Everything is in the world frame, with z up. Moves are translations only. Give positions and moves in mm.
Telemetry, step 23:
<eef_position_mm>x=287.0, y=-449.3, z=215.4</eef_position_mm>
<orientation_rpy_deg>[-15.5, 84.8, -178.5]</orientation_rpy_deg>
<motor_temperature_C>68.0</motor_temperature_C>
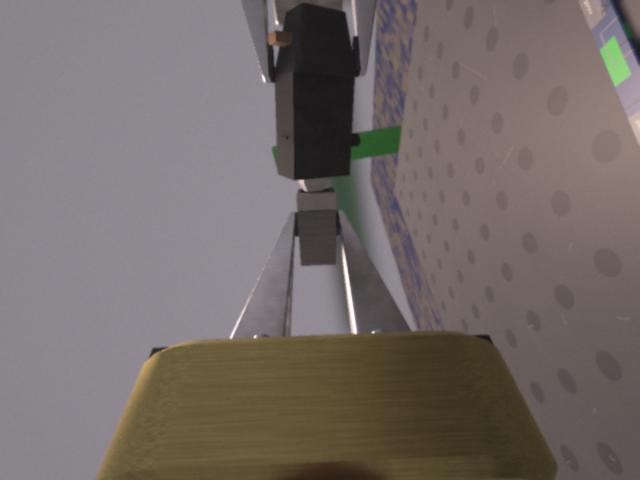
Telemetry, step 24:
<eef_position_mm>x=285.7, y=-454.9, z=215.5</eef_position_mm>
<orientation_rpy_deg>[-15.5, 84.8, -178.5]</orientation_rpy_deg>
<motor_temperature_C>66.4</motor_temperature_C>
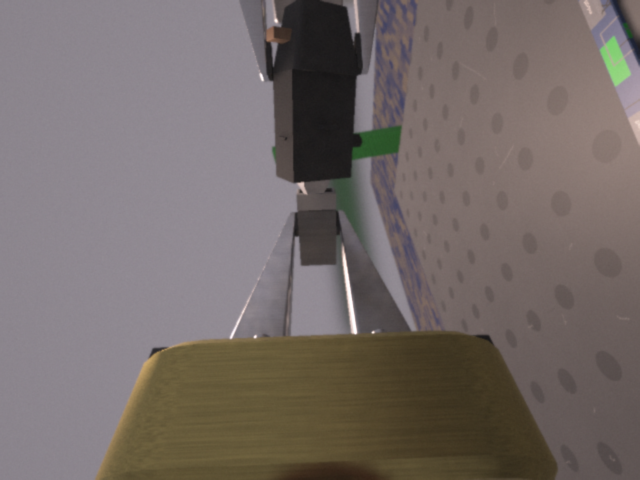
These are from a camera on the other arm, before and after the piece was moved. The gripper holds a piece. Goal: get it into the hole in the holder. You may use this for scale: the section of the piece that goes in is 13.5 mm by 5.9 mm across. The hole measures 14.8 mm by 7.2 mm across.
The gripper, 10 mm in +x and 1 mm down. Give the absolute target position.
x=295.7, y=-454.9, z=214.5
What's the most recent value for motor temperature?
66.4 C
